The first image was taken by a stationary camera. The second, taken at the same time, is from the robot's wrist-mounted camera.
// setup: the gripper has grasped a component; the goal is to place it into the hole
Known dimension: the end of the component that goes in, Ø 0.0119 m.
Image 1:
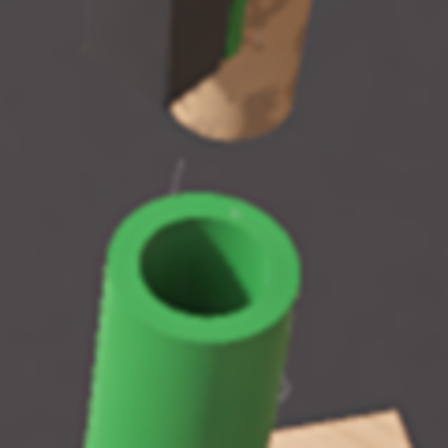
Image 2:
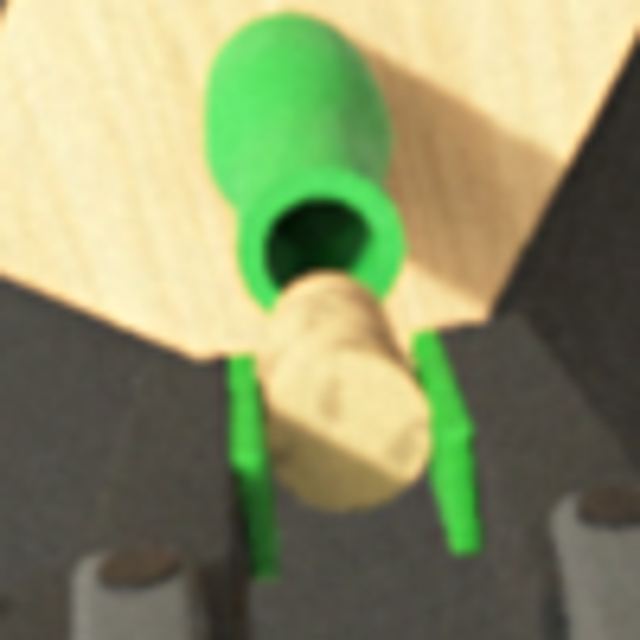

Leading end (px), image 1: x=229, y=92
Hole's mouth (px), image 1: x=203, y=266
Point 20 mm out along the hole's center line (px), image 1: x=223, y=124
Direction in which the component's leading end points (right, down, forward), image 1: [0.02, 0.63, 0.77]
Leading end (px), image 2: x=330, y=334
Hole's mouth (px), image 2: x=320, y=252
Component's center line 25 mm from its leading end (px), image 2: x=346, y=430
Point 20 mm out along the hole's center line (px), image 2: x=331, y=309
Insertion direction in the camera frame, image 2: [-0.02, -0.34, 0.94]
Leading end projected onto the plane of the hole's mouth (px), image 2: x=315, y=259
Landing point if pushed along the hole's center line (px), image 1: x=204, y=274
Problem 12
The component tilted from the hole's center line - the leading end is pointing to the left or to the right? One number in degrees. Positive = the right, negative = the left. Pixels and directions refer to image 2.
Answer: 0.5
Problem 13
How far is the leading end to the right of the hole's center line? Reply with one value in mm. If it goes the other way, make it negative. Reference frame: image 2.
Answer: -0.6
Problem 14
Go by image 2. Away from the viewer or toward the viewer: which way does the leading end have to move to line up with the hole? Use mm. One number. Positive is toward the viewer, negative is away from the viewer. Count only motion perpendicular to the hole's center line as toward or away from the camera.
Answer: 0.6
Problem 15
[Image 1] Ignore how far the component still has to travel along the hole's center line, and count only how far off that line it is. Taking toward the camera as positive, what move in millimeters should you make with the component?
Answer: -0.8 mm
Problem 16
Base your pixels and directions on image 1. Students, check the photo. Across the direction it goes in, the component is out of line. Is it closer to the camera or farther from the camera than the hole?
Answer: Closer
